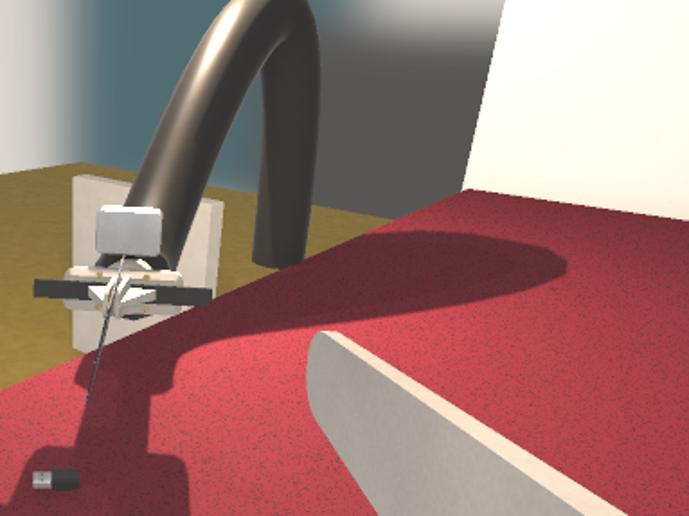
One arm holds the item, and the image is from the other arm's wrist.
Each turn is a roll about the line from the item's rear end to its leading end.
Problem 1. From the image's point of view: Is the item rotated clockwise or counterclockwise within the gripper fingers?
clockwise
